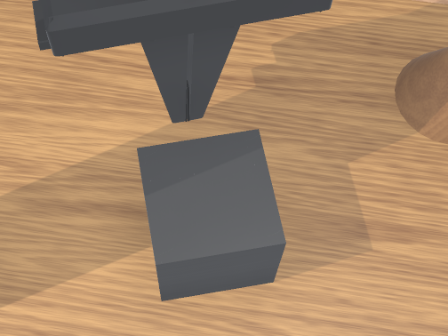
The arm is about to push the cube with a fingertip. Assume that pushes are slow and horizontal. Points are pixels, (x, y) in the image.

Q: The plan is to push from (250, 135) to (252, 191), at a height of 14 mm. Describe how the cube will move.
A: It slides, and turns clockwise by about 10° (seen from above).
